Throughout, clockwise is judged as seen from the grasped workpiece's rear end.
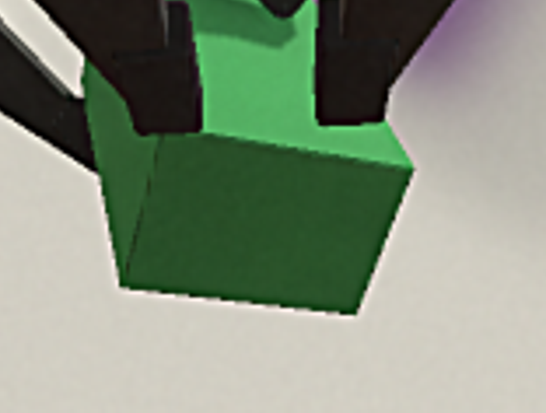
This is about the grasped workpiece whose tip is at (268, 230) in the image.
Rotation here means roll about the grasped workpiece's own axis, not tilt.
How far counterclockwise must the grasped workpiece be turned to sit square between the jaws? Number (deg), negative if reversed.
+25.4

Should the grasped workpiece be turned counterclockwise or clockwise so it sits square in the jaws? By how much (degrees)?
counterclockwise, 25.4°
